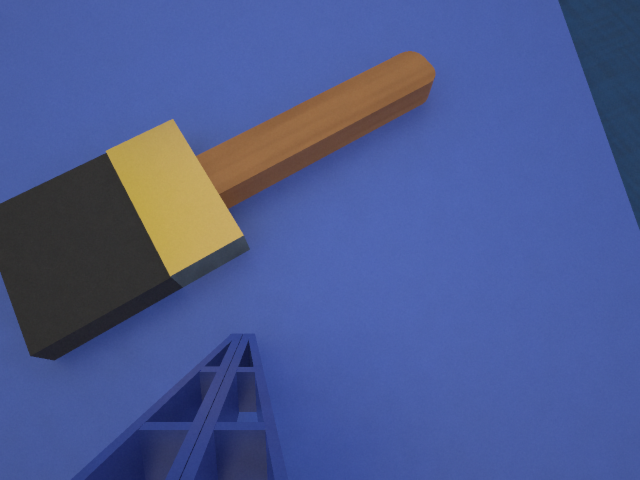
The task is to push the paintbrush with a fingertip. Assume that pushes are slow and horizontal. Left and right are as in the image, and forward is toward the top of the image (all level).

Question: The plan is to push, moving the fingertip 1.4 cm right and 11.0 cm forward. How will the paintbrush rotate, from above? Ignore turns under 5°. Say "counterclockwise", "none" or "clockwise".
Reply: counterclockwise
